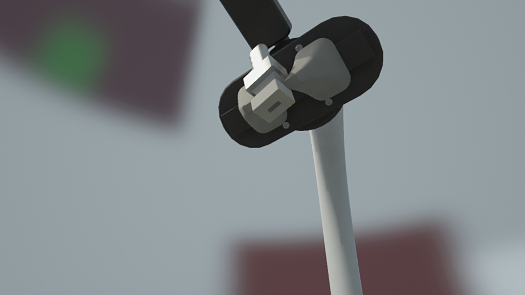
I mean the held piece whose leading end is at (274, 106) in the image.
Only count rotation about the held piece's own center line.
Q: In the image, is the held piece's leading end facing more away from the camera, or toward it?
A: Toward

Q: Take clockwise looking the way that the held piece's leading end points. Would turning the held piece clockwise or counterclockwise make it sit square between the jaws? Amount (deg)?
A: Counterclockwise, 9.1 degrees

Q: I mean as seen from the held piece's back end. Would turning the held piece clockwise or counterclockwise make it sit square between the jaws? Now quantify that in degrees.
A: Counterclockwise, 9.1 degrees

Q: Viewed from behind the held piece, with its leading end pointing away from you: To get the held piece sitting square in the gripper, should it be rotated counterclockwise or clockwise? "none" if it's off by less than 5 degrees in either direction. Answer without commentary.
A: Counterclockwise
